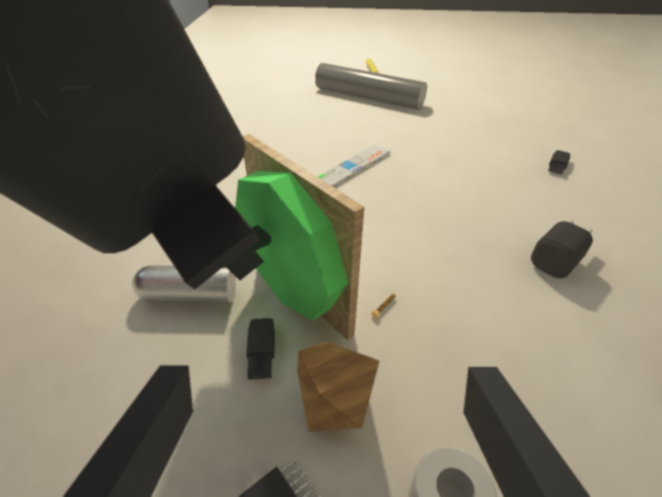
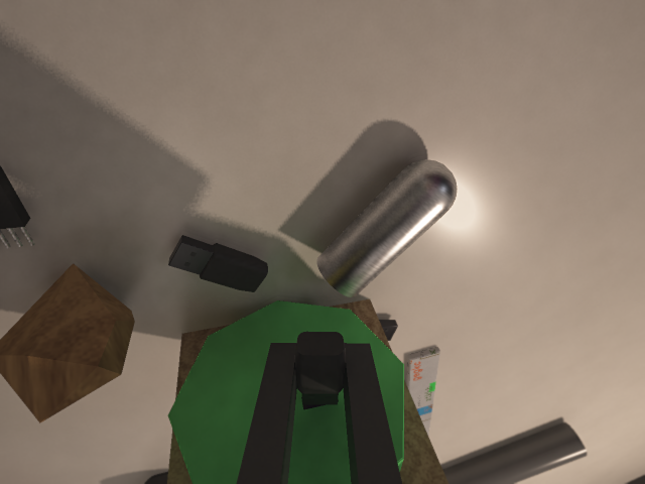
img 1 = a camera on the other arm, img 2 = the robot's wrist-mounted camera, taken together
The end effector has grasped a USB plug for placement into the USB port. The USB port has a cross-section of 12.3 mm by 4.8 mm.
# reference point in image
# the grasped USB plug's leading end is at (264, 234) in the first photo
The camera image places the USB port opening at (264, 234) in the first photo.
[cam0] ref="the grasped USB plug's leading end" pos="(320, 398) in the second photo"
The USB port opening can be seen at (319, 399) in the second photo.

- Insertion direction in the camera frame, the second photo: [0.02, 0.78, 0.62]

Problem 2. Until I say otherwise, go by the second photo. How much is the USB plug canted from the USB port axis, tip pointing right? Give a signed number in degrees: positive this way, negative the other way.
-1

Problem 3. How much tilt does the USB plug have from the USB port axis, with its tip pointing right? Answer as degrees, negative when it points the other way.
-1
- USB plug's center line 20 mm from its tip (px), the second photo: (320, 369)
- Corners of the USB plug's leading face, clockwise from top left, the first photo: (258, 224), (270, 238), (270, 244), (257, 229)
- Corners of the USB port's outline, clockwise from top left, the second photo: (301, 396), (335, 389), (338, 402), (303, 410)

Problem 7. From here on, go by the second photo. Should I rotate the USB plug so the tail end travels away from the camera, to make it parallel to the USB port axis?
Yes
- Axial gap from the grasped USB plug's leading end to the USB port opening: 0 mm
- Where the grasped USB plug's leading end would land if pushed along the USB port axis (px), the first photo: (264, 234)
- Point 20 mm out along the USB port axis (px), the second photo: (318, 366)
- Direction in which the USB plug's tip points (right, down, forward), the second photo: [-0.01, 0.75, 0.66]
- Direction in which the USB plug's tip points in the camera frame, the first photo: [0.76, -0.38, 0.52]
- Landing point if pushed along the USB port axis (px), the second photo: (320, 399)

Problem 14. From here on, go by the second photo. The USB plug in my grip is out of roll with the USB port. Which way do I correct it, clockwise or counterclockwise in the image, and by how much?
Counterclockwise, by 12°.
